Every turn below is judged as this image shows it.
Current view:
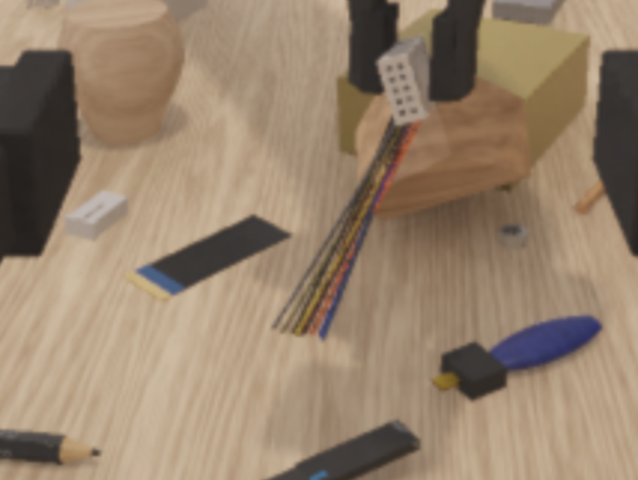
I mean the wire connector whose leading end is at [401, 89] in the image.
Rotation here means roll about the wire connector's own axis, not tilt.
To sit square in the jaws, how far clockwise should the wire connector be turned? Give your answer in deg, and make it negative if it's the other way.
20
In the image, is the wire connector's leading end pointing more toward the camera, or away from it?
toward
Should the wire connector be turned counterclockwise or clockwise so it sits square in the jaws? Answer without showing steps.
clockwise
